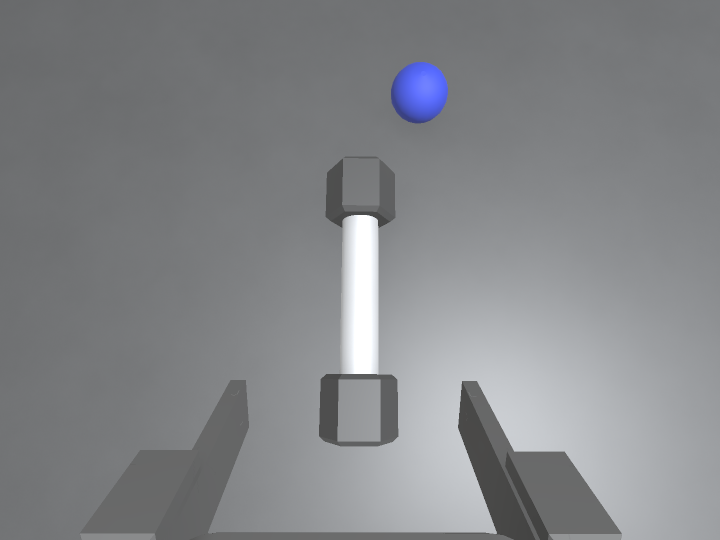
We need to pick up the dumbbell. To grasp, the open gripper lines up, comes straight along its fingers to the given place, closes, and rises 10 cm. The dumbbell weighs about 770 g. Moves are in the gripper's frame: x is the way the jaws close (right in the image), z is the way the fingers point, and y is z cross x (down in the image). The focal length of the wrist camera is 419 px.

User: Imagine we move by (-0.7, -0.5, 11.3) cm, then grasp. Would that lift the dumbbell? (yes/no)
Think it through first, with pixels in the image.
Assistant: Open fingertips: (280, 294) and (406, 295)
Their height above the table: 2.2 cm
Way in: clear.
The fingers overlap it by 1.8 cm from their tips.
Width at the pads: 2.4 cm
Once gripped, the pads press on it head-on.
Weight: about 770 g
Center of mass: (359, 294)
The pads can hold that.
Answer: yes
